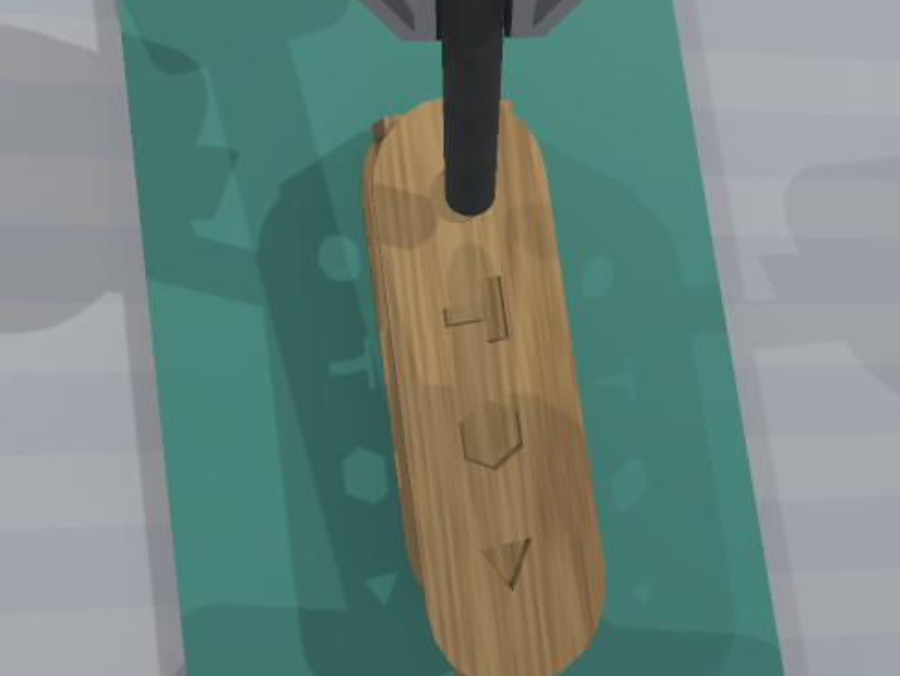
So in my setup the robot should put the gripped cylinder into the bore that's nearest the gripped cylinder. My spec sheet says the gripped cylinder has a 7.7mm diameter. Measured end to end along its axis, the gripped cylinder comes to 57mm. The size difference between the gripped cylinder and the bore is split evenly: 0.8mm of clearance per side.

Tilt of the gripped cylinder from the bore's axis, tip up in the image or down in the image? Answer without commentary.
Down

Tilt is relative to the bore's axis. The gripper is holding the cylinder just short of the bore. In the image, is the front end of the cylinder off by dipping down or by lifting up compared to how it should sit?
down

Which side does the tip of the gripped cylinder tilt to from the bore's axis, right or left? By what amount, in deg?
Right, 8 deg

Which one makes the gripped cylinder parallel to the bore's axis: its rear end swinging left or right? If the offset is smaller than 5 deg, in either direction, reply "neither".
Right

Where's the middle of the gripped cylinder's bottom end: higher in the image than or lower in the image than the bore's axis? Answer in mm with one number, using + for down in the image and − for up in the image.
0
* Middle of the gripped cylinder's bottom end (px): (470, 194)
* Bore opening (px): (458, 194)
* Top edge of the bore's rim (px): (458, 165)
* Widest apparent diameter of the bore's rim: 58 px
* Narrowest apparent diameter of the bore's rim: 56 px
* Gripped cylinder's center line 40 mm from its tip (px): (472, 22)

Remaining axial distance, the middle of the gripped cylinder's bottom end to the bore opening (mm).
Can't tell exactly from nearly end-on: roughly 0 to 16 mm. A side view would settle it.
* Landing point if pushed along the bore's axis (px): (458, 193)
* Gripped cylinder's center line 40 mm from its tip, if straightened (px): (530, 197)
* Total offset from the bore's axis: 0 mm
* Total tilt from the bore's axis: 33 deg
